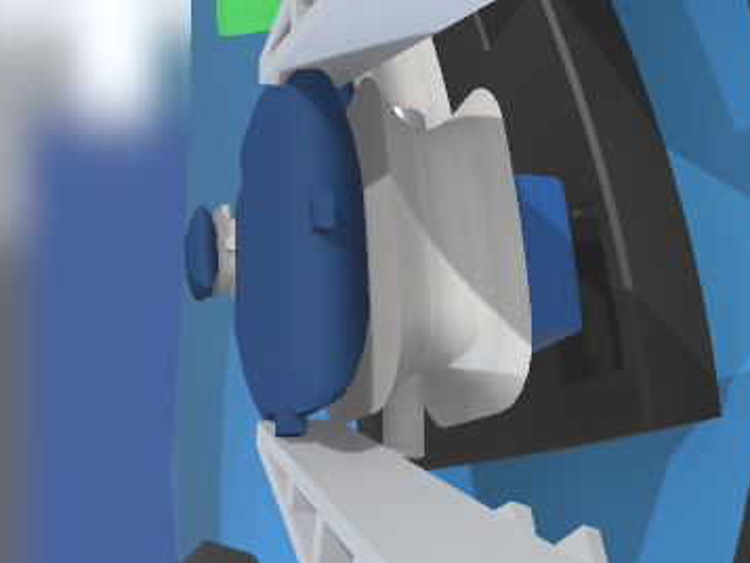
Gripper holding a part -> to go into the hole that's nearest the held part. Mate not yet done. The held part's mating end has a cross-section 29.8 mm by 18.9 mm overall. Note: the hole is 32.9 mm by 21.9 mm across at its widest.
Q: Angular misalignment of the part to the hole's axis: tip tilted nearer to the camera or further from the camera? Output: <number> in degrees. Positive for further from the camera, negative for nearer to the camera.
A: -4
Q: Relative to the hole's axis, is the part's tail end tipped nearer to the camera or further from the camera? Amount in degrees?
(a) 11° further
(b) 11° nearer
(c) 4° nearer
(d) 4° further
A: d
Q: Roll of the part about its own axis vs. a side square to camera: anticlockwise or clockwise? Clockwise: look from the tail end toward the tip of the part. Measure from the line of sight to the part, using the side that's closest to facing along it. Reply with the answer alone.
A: anticlockwise
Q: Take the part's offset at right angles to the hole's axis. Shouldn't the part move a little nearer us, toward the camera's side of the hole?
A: No
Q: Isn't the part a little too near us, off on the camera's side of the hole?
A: Yes
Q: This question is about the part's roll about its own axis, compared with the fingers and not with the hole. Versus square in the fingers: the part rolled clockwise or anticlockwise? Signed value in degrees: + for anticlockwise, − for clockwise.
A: +19
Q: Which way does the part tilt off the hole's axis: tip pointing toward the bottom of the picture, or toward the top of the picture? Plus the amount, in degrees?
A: down, 3°
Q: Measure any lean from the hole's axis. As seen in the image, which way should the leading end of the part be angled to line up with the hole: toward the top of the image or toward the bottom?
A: top
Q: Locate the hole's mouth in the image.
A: (576, 298)
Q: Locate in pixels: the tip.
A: (550, 268)
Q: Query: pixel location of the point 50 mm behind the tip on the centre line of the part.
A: (313, 256)
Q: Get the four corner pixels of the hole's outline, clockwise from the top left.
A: (536, 241), (589, 202), (620, 367), (559, 387)
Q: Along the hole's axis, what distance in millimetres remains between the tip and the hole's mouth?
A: 10 mm
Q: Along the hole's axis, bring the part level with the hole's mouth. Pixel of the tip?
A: (587, 267)
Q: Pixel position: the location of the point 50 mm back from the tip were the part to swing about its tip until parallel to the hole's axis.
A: (317, 272)
